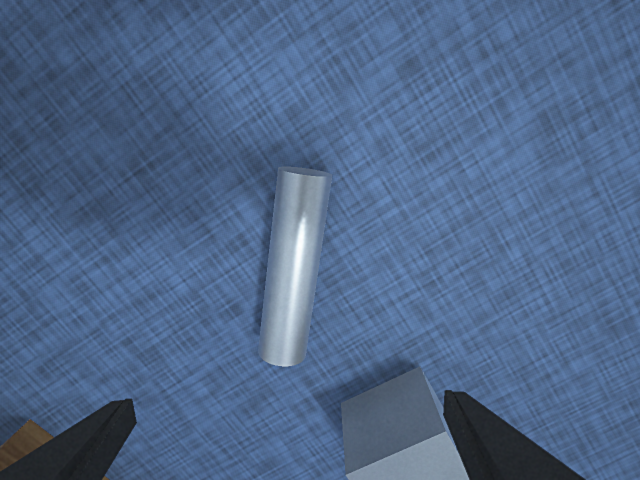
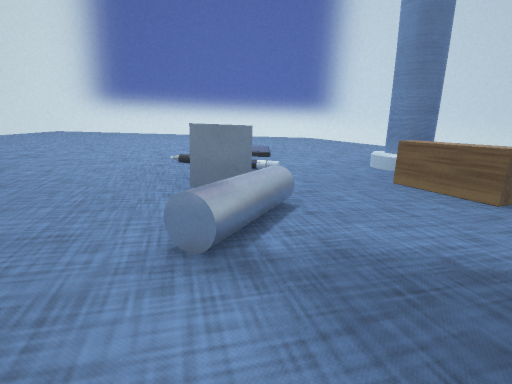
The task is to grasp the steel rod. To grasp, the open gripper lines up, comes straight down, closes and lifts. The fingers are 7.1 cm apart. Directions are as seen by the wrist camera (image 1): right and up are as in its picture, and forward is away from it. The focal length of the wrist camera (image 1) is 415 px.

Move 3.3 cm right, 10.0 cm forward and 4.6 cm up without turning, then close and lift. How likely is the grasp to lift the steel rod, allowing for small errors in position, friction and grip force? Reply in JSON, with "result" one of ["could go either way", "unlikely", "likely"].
{"result": "unlikely"}

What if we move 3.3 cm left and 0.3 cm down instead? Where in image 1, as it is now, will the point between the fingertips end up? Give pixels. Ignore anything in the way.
(145, 417)

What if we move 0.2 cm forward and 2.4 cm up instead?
(290, 302)

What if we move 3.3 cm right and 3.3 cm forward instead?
(403, 363)

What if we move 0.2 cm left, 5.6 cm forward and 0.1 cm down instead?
(293, 347)

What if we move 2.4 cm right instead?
(393, 406)

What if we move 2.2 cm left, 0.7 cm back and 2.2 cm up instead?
(185, 313)

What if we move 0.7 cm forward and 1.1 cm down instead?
(290, 441)

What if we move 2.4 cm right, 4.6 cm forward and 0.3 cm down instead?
(370, 360)
